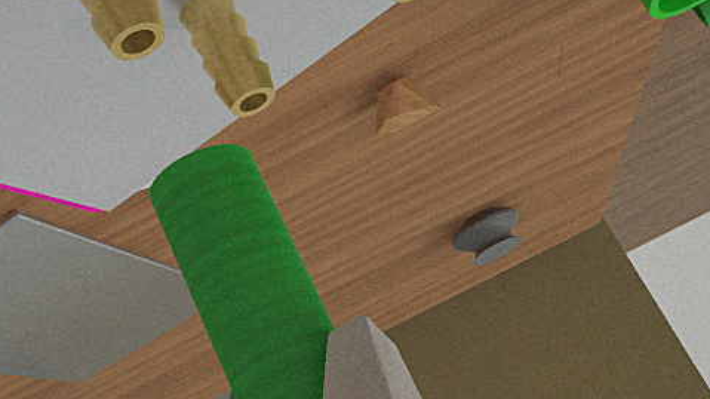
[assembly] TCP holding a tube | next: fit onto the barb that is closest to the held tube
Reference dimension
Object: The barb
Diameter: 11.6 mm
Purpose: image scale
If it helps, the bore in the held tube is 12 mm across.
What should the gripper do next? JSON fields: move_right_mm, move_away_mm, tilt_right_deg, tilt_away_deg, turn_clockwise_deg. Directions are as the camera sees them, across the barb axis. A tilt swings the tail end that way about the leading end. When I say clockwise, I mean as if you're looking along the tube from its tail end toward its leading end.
{"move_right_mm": -0.1, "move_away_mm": -0.1, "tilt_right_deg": 0, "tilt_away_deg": 0, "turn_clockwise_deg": 0}
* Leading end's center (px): (200, 175)
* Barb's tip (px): (138, 41)
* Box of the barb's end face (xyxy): [110, 22, 165, 60]
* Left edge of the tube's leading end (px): (149, 198)
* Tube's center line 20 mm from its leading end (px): (252, 291)
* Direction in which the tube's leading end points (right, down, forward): [-0.41, -0.85, 0.34]
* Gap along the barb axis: 25.6 mm
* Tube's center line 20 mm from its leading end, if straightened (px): (253, 290)
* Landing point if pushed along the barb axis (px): (138, 42)
